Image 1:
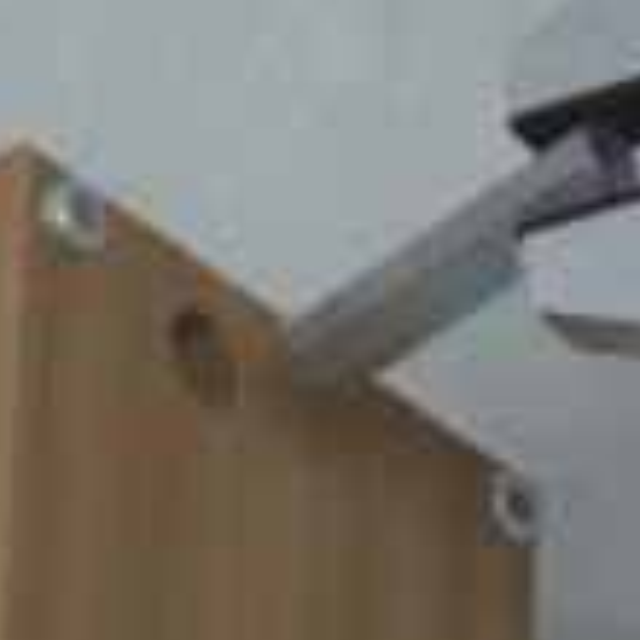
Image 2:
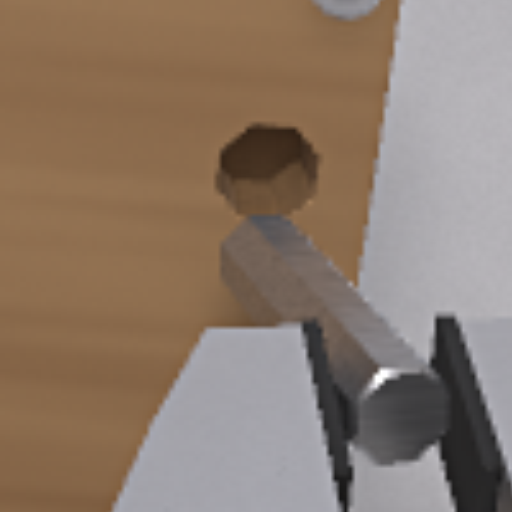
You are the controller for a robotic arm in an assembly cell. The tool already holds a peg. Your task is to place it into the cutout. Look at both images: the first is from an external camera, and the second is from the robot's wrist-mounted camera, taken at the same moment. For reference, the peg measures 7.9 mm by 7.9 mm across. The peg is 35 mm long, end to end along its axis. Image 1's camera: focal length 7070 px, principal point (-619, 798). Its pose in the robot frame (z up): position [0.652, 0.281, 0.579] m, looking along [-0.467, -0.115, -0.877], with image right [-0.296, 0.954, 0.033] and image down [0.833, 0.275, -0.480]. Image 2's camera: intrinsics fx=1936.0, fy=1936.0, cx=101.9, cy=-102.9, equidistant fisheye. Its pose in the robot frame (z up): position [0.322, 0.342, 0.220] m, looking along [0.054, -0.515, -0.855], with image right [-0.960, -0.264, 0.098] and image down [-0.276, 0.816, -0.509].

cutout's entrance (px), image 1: (207, 359)
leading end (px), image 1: (307, 365)
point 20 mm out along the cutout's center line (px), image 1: (387, 281)
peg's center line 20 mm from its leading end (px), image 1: (482, 248)
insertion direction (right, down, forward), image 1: [-0.69, 0.29, 0.66]
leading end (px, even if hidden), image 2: (262, 255)
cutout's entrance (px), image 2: (268, 174)
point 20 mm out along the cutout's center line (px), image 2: (296, 256)
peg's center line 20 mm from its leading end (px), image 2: (336, 341)
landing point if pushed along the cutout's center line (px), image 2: (253, 227)
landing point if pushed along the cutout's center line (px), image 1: (246, 391)

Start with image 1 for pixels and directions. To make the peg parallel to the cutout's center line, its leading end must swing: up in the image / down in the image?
up

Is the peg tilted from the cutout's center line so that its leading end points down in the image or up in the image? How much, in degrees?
down, 9.6 deg

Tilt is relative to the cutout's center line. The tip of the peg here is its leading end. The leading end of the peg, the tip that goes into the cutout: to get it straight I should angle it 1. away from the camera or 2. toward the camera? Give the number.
1

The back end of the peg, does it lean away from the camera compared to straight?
Yes

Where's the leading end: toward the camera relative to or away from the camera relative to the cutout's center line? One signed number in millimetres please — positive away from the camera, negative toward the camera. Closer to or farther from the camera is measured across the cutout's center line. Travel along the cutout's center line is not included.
3.6

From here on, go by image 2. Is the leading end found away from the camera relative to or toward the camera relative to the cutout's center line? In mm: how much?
away, 4.5 mm

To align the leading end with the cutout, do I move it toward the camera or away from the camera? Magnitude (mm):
toward, 4.5 mm

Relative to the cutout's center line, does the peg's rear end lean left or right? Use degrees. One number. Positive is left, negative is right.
-10.6

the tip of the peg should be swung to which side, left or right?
right
